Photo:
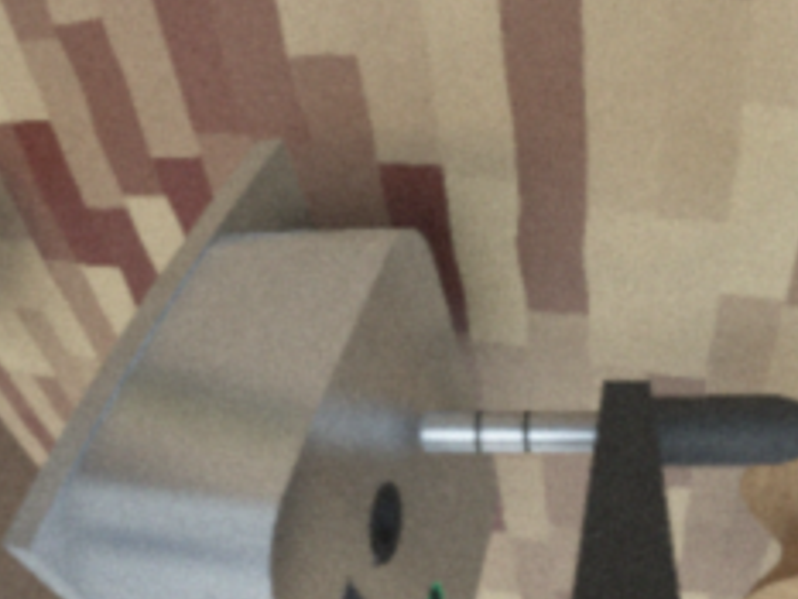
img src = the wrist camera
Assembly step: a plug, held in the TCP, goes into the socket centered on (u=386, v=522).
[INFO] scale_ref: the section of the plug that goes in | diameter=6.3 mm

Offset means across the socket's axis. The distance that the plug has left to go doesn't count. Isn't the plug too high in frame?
Yes

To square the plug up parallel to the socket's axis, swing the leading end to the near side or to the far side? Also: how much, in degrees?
10° to the far side

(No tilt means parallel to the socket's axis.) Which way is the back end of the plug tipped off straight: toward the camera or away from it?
The back end is tipped away from the camera.

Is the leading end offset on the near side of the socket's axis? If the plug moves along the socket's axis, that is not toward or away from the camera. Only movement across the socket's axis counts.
No

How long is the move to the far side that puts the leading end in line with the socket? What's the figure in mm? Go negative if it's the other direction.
-10.1
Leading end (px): [420, 431]
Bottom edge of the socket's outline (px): [385, 546]
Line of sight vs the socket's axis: 67°

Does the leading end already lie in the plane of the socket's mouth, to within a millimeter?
Yes
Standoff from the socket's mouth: 0.6 mm
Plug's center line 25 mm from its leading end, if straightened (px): [575, 439]
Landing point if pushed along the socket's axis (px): [417, 430]
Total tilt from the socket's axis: 11°
